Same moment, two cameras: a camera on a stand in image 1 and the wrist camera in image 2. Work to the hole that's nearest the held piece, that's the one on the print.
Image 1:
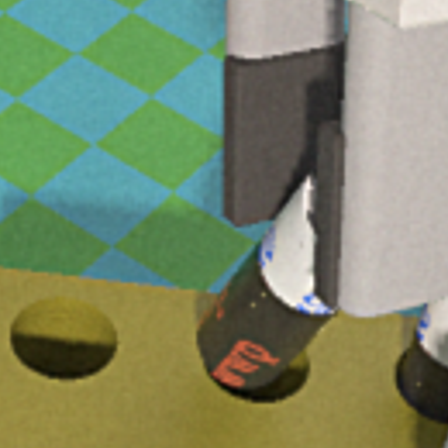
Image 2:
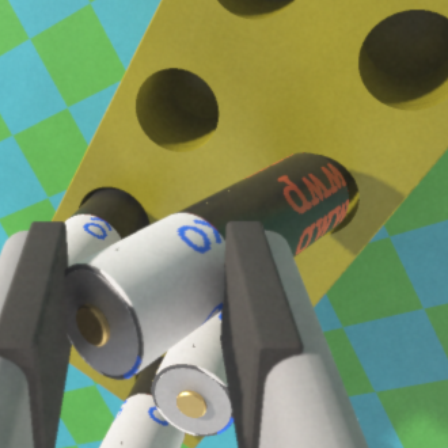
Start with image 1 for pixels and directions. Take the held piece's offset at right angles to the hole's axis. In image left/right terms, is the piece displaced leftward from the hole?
Yes
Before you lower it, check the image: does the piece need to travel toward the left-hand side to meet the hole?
No
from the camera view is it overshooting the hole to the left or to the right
to the left
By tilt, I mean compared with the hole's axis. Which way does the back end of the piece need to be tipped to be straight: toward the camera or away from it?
The back end needs to be tipped away from the camera.
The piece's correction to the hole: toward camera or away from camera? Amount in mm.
Away from camera, 2.4 mm.
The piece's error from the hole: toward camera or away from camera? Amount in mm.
Toward camera, 2.4 mm.
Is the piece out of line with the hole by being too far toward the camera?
Yes
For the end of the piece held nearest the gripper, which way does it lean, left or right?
right
